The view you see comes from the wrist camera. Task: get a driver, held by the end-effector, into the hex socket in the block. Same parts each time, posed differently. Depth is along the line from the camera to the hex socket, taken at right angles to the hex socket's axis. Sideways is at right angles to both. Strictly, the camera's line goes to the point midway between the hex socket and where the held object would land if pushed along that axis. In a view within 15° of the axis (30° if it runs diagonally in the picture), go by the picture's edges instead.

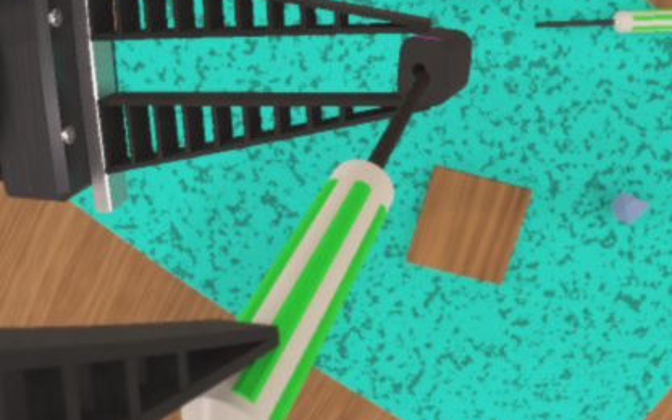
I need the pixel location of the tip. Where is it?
(423, 77)
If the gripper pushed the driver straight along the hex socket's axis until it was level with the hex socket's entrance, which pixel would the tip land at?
(431, 72)

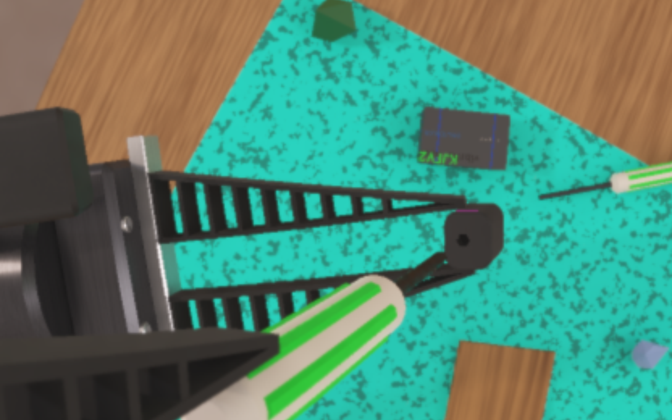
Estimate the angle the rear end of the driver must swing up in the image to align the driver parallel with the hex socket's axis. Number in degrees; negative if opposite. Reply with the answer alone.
0
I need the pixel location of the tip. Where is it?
(440, 257)
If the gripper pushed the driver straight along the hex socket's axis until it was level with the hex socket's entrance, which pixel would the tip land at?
(463, 240)

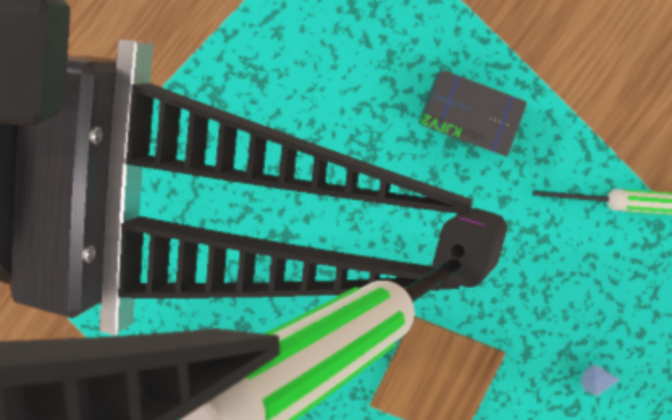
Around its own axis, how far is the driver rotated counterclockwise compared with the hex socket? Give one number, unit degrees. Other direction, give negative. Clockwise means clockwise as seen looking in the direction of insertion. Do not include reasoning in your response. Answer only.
13
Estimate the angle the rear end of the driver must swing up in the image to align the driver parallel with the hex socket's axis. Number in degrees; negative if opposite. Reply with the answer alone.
-1
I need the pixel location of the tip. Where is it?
(454, 265)
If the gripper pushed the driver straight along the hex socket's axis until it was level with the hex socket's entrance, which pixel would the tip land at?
(455, 264)

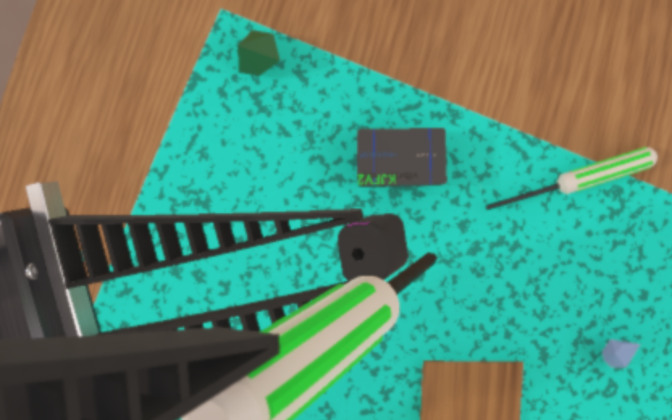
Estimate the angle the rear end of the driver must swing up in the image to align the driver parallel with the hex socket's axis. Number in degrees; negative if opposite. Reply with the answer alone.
0
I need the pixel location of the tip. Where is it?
(431, 258)
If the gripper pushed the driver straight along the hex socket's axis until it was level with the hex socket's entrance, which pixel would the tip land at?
(440, 251)

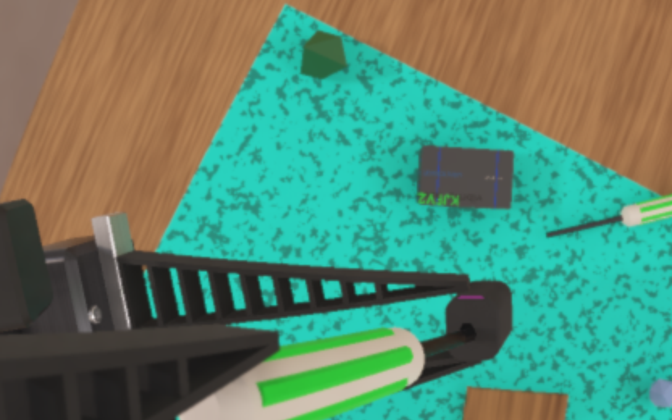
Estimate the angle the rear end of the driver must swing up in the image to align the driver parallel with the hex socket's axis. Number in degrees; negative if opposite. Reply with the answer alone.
-11
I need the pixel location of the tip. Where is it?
(470, 334)
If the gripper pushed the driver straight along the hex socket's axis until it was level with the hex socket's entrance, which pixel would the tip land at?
(471, 333)

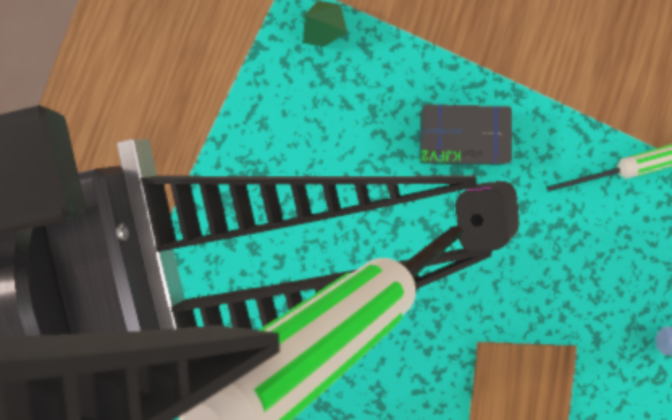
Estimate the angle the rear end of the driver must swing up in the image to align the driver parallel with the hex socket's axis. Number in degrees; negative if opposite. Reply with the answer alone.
4
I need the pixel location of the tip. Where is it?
(456, 231)
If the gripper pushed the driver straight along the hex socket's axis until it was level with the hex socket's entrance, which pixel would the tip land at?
(469, 222)

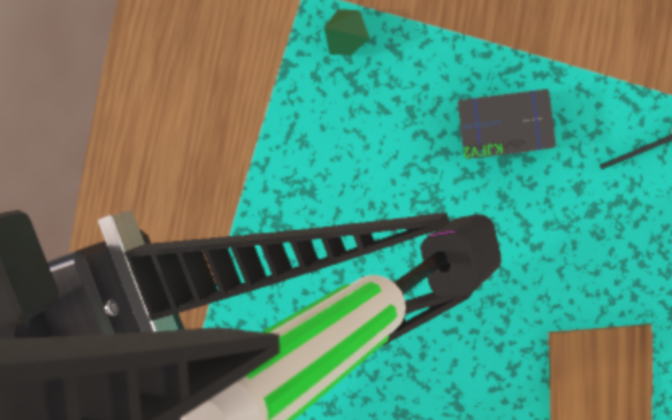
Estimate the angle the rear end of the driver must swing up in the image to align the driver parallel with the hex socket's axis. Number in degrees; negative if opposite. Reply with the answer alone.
-6
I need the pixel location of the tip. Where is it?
(440, 257)
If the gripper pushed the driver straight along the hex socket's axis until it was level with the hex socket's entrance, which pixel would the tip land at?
(441, 257)

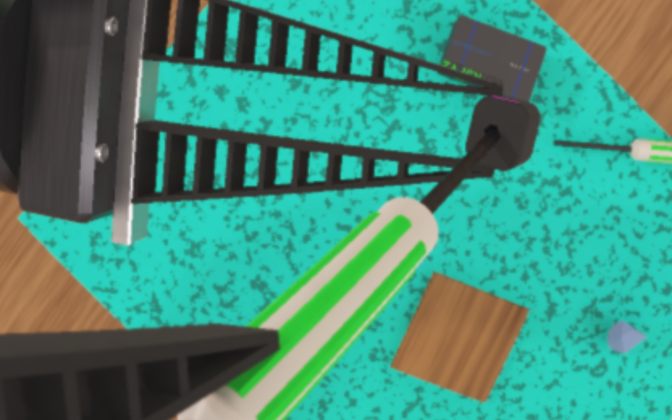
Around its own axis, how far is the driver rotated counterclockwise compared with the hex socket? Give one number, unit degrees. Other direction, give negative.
5
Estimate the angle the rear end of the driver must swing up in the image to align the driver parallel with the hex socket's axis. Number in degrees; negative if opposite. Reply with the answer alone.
18
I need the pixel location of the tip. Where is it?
(494, 135)
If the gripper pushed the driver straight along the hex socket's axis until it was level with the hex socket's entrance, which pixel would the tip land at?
(494, 135)
